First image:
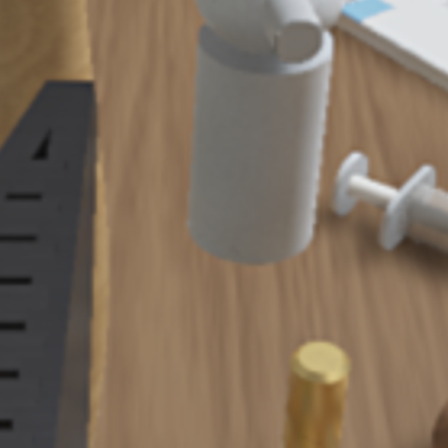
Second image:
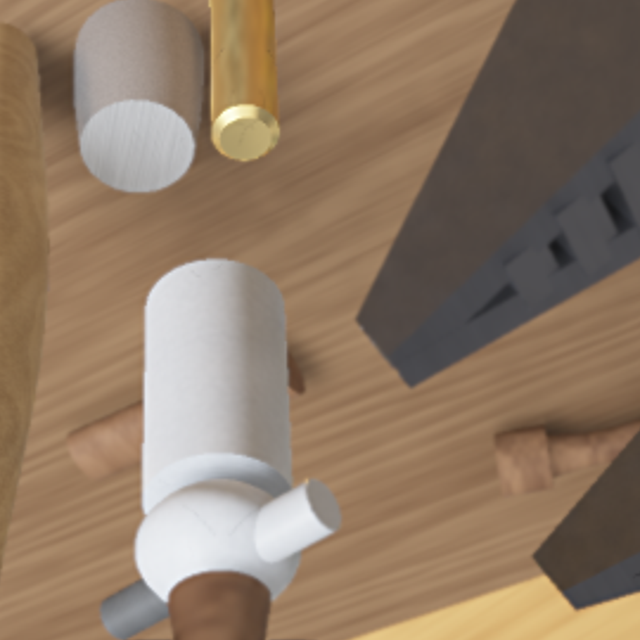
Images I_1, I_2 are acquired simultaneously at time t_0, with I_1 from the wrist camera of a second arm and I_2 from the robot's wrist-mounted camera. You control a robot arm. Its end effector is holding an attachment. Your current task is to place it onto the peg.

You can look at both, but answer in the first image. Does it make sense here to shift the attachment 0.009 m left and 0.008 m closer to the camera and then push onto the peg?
Not yet. That move goes the wrong way. Shift the attachment 0.009 m right and 0.008 m closer to the camera. Then guide it straight on.
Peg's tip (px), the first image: (321, 357)
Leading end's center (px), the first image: (249, 228)
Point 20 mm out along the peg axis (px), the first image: (338, 211)
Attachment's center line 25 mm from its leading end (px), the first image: (265, 33)
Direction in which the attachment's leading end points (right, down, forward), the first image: [-0.07, 0.83, 0.56]
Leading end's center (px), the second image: (215, 309)
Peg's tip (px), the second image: (245, 138)
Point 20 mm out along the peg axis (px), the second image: (249, 288)
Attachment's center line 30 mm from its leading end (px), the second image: (218, 553)
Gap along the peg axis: 0.011 m
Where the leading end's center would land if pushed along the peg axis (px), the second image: (214, 231)
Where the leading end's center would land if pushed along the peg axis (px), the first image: (243, 304)
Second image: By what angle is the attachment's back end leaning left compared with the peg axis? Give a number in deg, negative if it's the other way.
-0.1
